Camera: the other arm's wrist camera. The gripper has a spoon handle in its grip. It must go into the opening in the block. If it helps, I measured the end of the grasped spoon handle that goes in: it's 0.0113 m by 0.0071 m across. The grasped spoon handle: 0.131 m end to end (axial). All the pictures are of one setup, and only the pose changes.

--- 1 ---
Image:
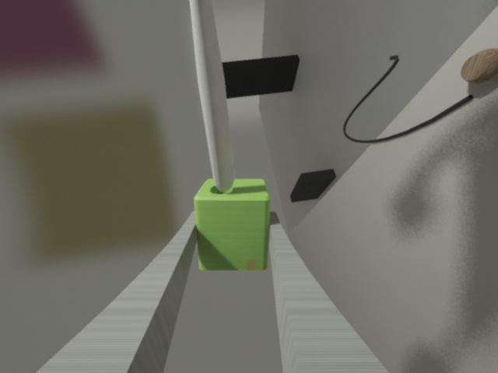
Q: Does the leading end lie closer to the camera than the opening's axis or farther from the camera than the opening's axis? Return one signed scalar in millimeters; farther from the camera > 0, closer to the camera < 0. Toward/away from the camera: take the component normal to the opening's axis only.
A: -3.8

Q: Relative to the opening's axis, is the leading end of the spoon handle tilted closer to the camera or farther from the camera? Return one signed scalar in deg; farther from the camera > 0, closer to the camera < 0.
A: 8

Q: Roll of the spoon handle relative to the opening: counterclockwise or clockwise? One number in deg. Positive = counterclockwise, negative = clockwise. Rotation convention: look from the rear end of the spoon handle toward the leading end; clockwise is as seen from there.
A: -31

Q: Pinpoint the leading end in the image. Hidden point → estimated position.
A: (225,188)

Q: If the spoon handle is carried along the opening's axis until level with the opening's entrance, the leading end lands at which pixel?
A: (225,191)

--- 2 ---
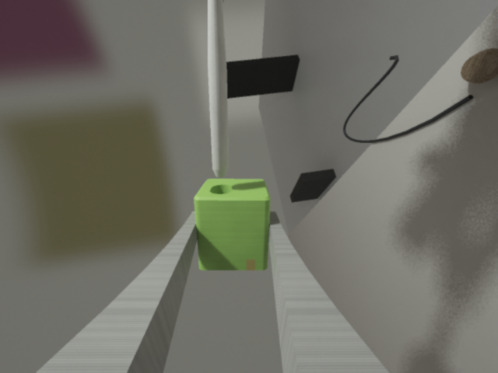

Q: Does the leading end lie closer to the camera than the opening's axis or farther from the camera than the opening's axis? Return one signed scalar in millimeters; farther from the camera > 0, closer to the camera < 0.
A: 0.0

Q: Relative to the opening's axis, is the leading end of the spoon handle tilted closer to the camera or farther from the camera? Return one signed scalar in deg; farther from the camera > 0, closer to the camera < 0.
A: 0

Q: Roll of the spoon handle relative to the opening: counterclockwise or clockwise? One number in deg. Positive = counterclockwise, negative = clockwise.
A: 0

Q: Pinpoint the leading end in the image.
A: (221,175)

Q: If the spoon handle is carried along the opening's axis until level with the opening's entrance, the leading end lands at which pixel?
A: (221,189)

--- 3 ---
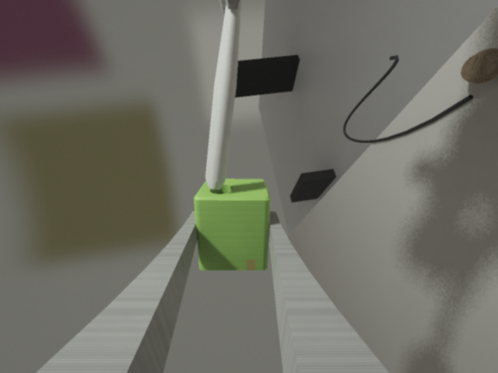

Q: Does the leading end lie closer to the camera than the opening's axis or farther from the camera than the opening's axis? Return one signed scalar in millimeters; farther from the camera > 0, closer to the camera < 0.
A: -3.3

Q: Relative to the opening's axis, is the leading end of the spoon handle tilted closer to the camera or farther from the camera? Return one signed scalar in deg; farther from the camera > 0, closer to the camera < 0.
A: -5

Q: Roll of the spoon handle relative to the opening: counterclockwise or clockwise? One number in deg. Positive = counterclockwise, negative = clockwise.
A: 36

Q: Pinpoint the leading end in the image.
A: (214,187)

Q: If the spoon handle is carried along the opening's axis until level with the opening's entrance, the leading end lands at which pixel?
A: (214,191)

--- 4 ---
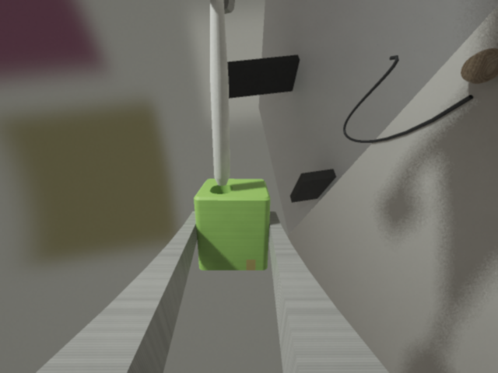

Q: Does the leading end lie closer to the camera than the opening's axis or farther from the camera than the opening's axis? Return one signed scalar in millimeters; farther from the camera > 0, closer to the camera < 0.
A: 0.1

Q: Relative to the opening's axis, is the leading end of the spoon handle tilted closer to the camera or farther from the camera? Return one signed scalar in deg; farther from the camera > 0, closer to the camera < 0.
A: 0

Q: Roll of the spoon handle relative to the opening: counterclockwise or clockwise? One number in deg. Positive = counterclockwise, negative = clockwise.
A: 0

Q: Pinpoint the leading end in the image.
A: (222,183)

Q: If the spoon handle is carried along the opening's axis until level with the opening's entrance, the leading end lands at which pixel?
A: (222,188)

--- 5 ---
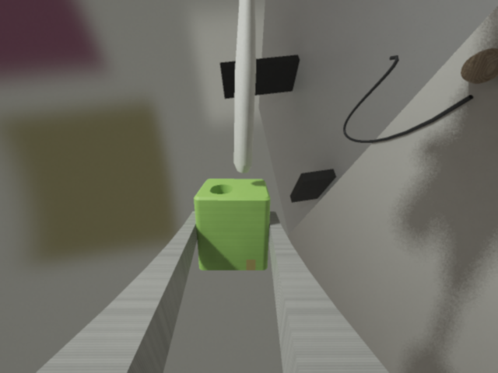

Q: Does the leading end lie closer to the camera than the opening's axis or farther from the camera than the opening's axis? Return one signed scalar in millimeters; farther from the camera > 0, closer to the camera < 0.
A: 4.9

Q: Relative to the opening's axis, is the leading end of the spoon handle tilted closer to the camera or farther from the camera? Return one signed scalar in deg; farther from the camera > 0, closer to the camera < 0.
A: 0

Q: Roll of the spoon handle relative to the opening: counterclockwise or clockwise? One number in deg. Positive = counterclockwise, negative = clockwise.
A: 28

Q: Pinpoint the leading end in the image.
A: (242,171)

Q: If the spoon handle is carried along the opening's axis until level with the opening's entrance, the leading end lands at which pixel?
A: (242,185)
